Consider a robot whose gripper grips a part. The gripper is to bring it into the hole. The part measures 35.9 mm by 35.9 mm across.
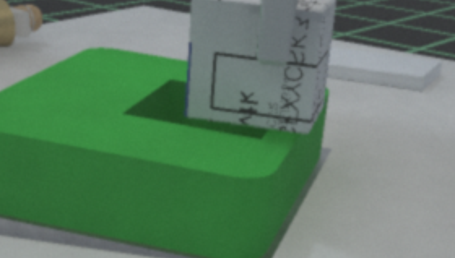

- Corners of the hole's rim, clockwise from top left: (121, 113), (170, 79), (292, 100), (261, 139)

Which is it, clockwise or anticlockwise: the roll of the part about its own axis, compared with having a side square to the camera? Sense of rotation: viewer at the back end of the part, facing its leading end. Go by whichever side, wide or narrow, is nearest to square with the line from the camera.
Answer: Clockwise
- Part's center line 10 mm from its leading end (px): (260, 79)
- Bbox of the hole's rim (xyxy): [121, 79, 292, 139]

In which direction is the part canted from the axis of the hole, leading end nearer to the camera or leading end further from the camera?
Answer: Nearer

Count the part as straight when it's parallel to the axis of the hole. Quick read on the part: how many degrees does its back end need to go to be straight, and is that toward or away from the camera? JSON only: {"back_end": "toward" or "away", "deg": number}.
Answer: {"back_end": "toward", "deg": 4}

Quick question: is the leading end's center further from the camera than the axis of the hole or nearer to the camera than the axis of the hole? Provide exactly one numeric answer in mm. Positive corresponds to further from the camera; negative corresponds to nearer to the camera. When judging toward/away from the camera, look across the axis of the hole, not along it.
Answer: -7

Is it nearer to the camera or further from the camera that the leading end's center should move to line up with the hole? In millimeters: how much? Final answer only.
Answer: Further, 7 mm
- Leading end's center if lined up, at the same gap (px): (212, 101)

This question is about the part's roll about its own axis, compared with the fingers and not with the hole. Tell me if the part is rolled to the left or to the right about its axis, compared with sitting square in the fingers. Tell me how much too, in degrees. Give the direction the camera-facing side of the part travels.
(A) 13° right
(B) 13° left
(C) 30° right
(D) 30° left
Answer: B
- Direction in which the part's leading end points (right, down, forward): [-0.10, 0.93, 0.36]

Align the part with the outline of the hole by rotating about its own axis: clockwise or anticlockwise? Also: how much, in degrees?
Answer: Clockwise, 3°
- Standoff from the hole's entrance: 2 mm

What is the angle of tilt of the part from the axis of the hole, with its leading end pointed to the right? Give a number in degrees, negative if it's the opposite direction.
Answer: 1
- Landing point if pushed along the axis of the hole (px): (257, 118)
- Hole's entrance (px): (212, 106)
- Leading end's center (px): (257, 112)
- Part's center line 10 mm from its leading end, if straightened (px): (261, 80)

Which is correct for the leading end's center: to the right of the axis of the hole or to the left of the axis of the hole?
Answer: Right

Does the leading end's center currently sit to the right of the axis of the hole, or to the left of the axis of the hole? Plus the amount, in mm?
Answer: Right, 14 mm
